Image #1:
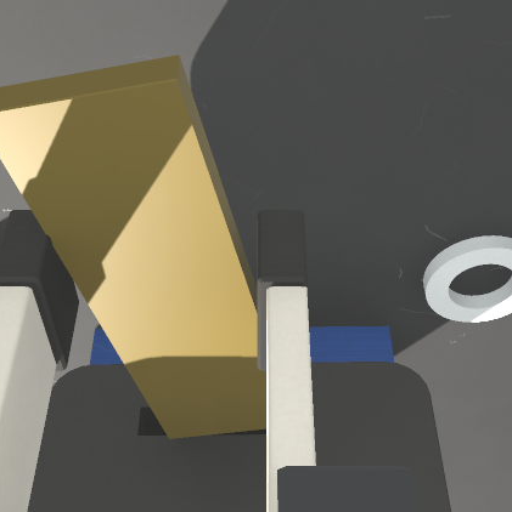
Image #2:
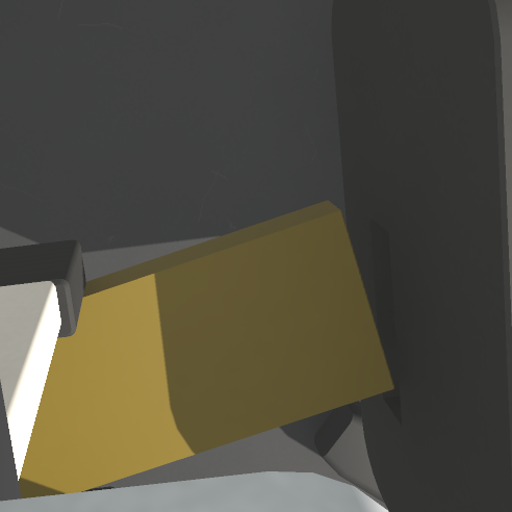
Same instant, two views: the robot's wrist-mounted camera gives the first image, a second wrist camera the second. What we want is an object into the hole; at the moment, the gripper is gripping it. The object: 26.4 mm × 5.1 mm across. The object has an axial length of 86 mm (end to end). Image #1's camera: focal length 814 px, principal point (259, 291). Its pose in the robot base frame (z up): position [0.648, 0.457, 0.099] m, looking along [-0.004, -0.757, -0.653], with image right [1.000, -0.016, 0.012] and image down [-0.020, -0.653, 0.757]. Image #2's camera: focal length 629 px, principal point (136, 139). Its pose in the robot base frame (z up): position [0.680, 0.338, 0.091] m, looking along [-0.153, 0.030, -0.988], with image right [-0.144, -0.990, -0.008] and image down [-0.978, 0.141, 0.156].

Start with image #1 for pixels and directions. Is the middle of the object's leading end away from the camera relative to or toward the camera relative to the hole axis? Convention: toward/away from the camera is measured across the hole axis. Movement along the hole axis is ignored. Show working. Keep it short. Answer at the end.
Image #1: tip at (232, 421), hole at (206, 420)
Image #2: tip at (361, 293), hole at (385, 320)
Let g be the gap along the axis, d the offset away from image #1's camera, and s the offset to the right in image #1
s ≈ 5.4 mm
In image #1 it looks -0.8 mm out along the axis: 0.53 g + 0.85 d - 0.02 s = -0.8
In image #2 it looks 2.2 mm out along the axis: 0.96 g + 0.27 d - 0.11 s = 2.2
Solving: g = 3.8 mm, d = -3.2 mm
=> toward

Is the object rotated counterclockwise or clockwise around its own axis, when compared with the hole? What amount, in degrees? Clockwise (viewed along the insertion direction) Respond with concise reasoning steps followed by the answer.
Across its tip, its midline runs from (170, 428) to (295, 415)
Matched to the hole, that would run from (170, 429) to (295, 414)
So it's rolled about 1° clockwise
=> clockwise, 1°

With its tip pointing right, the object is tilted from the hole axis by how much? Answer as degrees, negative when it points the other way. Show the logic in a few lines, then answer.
Tip at (232, 421)
50 mm back along its center line: (160, 267)
If it were straight, that would be at (224, 255)
The difference has a component of 64.5 px left
At about 6.32 px/mm, that's 64.5 / 6.32 = 10.2 mm
Its rear end leans asin(10.2 / 50) = 12° that way, so its tip points right
=> 12

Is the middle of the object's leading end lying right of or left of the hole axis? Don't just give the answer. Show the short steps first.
Tip at (232, 421), hole at (206, 420)
Gap along the axis ≈ 3.9 mm
Pushed straight in, it lands at (232, 431)
Its miss has a component of 25.8 px right
Scale that way ≈ 4.77 px/mm
Offset = 25.8 / 4.77 = 5.4 mm
=> right

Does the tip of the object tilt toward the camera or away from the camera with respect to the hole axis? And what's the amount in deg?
away, 1°
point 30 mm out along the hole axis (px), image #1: (197, 333)
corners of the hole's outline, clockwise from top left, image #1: (140, 407), (272, 405), (273, 434), (137, 435)
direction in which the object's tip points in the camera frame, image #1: [0.20, 0.61, 0.76]
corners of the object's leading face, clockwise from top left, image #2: (328, 199), (342, 209), (395, 388), (379, 368)
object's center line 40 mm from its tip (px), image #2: (83, 386)
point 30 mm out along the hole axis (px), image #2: (174, 344)
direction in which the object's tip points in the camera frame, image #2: [0.95, -0.33, -0.03]
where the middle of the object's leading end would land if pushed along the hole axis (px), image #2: (390, 290)

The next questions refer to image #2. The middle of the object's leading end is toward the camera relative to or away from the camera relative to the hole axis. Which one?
toward
